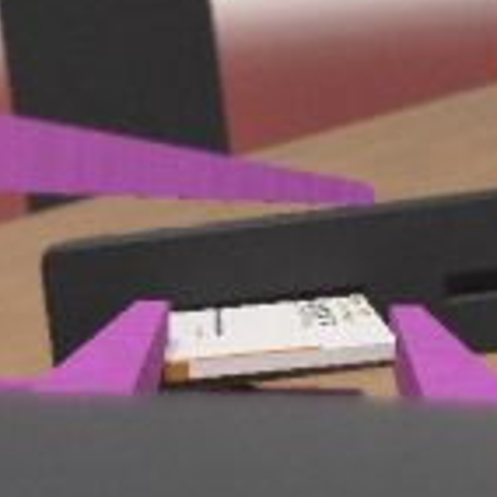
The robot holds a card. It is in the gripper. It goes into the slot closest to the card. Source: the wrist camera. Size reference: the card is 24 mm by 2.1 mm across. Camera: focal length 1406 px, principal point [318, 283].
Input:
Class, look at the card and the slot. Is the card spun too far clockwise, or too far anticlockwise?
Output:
clockwise

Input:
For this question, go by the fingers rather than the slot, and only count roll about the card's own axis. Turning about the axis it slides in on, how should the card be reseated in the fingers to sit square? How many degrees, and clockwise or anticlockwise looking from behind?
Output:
6.3 degrees clockwise

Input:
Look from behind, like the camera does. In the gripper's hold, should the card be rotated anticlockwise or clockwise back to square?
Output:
It should be rotated clockwise by 6.3 degrees.

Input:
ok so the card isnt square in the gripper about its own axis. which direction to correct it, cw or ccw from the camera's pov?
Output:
cw

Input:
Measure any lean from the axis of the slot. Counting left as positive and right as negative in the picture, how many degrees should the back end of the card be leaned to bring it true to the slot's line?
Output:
1.7°

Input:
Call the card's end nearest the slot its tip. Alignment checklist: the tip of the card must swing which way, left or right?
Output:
right

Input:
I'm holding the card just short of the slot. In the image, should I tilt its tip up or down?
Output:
Down
